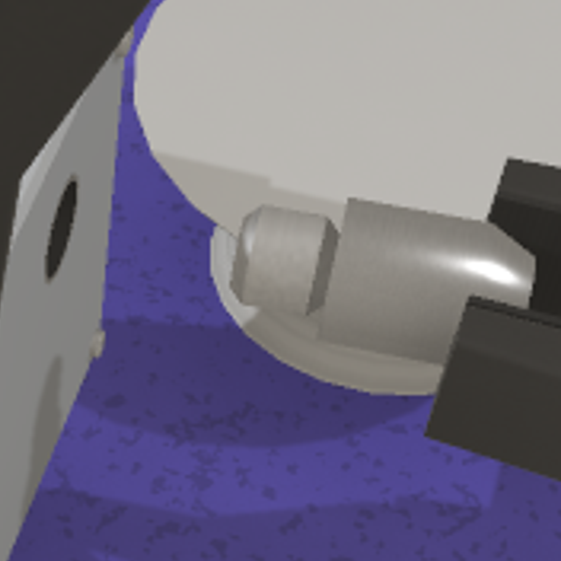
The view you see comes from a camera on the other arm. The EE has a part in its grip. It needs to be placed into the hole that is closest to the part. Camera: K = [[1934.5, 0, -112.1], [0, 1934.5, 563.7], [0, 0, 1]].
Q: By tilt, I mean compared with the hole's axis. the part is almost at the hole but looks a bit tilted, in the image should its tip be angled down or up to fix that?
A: its tip should be angled up.
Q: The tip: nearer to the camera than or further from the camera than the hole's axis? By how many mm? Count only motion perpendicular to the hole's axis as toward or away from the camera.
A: Hard to tell from this view: somewhere between 4.0 mm nearer and 7.0 mm further. I'd look again from closer, or from another side.
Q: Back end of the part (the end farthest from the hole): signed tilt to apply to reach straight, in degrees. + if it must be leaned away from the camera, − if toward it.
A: -3°
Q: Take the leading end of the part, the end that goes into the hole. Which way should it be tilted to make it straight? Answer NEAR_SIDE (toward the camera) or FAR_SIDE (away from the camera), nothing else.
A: FAR_SIDE
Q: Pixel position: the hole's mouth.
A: (61, 229)
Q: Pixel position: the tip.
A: (237, 252)
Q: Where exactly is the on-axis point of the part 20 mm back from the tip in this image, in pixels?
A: (373, 277)
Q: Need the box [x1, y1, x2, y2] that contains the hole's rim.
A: [45, 179, 76, 278]
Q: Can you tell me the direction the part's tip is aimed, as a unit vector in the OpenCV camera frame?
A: [-0.96, -0.22, 0.19]
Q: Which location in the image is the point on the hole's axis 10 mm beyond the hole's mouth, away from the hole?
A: (125, 244)
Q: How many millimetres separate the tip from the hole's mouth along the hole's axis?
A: 26.2 mm
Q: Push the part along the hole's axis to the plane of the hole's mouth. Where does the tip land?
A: (68, 211)
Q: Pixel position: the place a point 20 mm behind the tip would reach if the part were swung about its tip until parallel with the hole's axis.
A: (371, 284)
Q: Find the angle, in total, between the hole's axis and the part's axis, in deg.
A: 4
